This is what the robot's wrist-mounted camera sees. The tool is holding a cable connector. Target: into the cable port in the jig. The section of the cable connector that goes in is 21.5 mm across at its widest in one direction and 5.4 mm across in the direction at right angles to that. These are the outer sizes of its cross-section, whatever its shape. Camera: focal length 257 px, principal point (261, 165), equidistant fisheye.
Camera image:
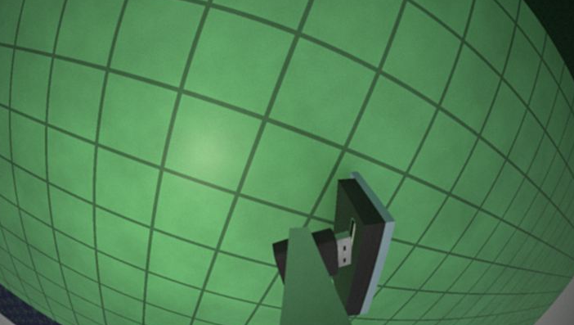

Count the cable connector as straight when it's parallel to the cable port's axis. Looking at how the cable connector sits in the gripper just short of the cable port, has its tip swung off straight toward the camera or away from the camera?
Its tip has swung 5° toward the camera.
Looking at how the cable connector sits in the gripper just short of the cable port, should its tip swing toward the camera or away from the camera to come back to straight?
Its tip should swing 5° away from the camera.
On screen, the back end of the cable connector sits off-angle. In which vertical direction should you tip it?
Up
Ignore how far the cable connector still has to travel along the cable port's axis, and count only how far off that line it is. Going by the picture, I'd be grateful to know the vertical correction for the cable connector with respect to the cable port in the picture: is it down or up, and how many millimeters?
Up, 5 mm
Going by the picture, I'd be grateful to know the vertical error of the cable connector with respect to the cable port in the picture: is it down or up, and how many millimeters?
Down, 5 mm
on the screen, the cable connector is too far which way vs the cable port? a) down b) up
a
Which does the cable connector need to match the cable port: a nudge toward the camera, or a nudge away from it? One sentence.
It needs a nudge away from the camera.
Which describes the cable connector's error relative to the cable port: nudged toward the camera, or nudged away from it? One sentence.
It's nudged toward the camera.
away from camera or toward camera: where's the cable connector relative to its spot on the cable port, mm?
toward camera, 12 mm
